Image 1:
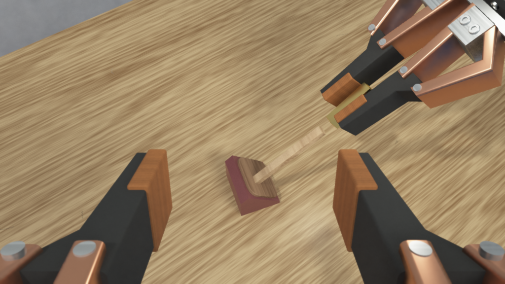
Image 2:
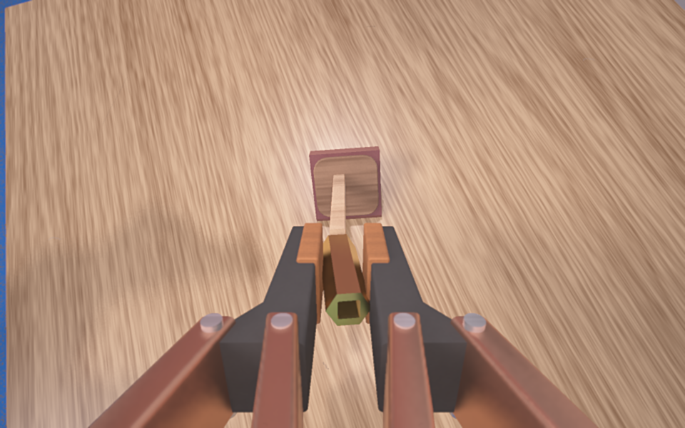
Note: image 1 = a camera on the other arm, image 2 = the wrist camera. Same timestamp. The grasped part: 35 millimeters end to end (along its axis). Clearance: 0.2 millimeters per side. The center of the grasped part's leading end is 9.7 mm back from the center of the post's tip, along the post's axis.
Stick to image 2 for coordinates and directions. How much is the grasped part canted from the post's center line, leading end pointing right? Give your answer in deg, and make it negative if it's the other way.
-6

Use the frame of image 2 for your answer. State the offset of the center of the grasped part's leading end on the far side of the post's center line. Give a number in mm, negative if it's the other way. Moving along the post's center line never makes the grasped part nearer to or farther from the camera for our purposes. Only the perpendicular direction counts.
0.0

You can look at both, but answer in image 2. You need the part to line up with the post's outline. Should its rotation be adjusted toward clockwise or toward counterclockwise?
It should be adjusted toward counterclockwise.

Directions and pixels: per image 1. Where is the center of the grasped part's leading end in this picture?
(332, 122)

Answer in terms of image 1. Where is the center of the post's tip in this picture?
(322, 130)

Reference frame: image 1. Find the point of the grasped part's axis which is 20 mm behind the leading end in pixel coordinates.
(353, 103)

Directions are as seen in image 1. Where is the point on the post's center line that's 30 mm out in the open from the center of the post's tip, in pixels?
(355, 105)

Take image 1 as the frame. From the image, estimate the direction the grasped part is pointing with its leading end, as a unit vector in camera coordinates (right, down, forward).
[-0.67, 0.64, 0.37]

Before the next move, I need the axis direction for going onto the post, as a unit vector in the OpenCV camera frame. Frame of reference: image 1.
[-0.68, 0.57, 0.46]

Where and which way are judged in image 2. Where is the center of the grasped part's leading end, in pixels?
(337, 247)

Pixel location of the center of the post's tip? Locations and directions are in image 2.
(337, 236)

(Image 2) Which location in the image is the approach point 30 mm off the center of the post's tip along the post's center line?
(336, 278)

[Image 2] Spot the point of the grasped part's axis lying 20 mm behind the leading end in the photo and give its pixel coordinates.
(343, 279)

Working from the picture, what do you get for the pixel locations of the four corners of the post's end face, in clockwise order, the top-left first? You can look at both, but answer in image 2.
(329, 229), (345, 228), (346, 242), (330, 243)

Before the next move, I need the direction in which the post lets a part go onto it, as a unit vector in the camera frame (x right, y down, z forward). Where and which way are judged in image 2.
[0.00, -0.42, 0.91]

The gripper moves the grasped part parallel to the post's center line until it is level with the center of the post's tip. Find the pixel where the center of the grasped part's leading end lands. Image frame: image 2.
(337, 235)

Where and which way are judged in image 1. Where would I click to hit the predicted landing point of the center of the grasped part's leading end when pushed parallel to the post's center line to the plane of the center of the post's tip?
(322, 130)

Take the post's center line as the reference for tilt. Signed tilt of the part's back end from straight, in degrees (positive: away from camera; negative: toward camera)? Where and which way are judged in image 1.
+5°

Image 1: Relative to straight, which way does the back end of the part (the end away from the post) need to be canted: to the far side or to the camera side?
Camera side
